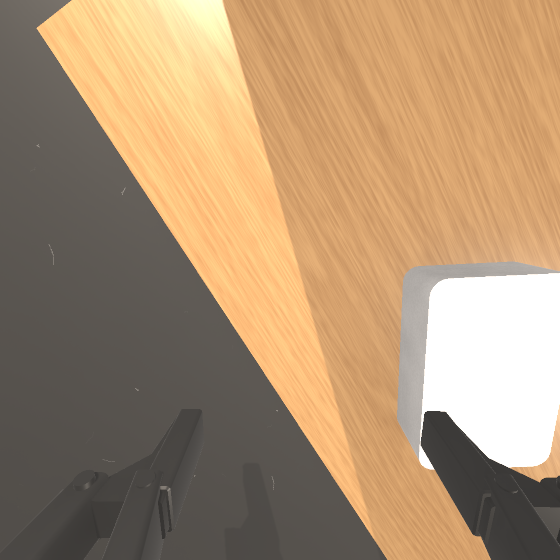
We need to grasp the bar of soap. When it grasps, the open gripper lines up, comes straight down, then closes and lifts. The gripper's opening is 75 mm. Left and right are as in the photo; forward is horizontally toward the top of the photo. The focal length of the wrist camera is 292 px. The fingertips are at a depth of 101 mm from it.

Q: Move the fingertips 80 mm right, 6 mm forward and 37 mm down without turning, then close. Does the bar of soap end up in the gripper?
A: Yes

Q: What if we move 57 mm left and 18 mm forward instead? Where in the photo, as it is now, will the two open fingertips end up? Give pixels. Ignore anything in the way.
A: [30, 378] and [254, 379]

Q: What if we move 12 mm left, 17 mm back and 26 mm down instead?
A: [194, 416] and [362, 418]

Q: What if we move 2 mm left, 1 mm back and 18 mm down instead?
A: [211, 396] and [397, 397]

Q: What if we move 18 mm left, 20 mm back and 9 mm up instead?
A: [146, 497] and [373, 500]

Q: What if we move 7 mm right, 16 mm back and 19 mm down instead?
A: [234, 426] and [413, 427]

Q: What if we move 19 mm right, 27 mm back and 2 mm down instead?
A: [260, 484] and [461, 487]

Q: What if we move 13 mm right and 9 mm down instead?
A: [245, 410] and [447, 412]

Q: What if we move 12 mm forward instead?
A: [201, 396] and [425, 398]
